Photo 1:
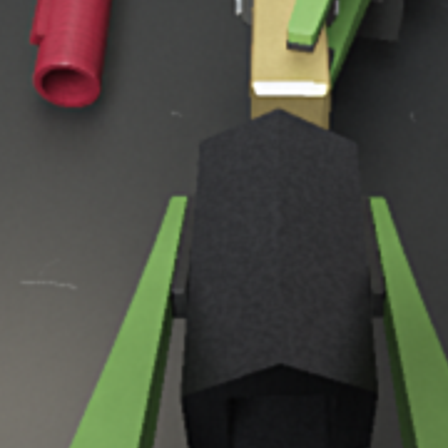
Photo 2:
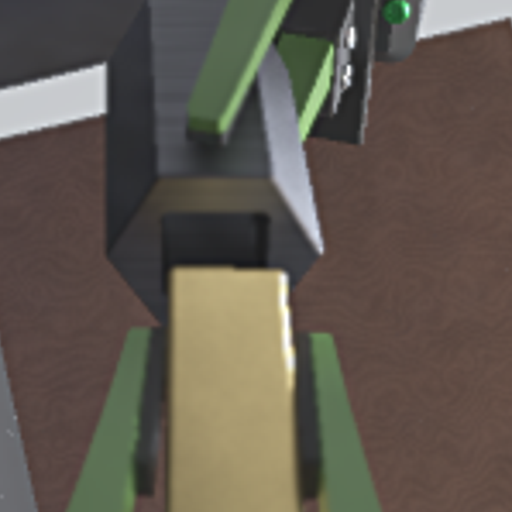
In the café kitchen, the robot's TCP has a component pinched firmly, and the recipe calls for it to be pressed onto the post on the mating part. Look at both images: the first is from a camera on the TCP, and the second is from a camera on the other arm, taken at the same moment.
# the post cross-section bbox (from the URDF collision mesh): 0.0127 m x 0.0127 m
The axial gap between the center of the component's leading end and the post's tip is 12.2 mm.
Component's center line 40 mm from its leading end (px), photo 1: x=280, y=395
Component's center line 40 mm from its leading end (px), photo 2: x=198, y=83
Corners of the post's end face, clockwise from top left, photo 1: x=256, y=92, x=324, y=93, x=321, y=145, x=257, y=144
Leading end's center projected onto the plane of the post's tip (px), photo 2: x=217, y=320
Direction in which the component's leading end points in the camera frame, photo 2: [0.14, 0.71, -0.69]
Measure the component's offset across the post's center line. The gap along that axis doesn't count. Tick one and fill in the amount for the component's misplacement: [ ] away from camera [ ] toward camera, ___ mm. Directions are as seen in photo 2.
Away from camera, 1.8 mm
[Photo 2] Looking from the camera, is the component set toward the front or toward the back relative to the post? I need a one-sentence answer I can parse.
It is set toward the back.
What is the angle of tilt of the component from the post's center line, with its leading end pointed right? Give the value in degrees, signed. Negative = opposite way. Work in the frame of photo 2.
2.5
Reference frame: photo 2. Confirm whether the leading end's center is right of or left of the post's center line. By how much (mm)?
Left, 1.0 mm
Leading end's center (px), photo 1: x=278, y=173
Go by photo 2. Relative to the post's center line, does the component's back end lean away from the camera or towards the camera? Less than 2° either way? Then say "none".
none
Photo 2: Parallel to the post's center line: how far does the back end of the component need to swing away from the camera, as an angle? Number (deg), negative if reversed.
0.3
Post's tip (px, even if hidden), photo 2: x=225, y=308
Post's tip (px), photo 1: x=290, y=119
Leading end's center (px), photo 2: x=215, y=255
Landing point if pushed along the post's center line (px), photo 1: x=278, y=123
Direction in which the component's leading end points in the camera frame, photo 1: [-0.07, -0.75, 0.65]
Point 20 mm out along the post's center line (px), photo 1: x=291, y=204
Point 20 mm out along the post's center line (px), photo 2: x=221, y=205
